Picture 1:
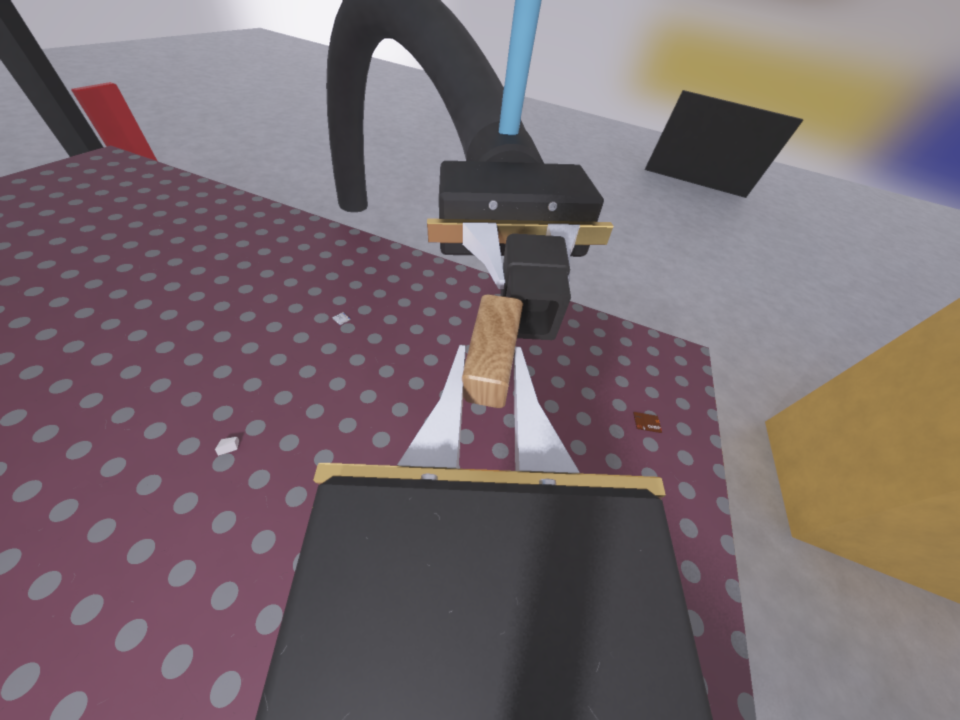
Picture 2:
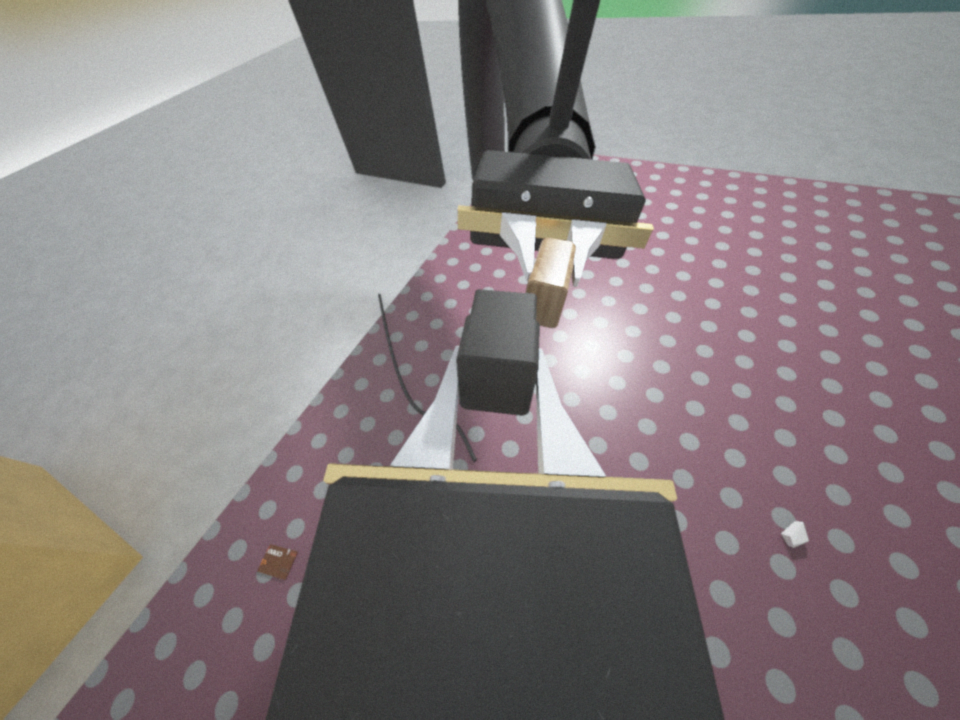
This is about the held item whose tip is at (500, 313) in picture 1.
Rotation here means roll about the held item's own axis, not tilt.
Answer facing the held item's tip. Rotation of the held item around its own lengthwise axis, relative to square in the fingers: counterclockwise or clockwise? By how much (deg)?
0 degrees
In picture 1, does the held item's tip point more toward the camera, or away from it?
Away
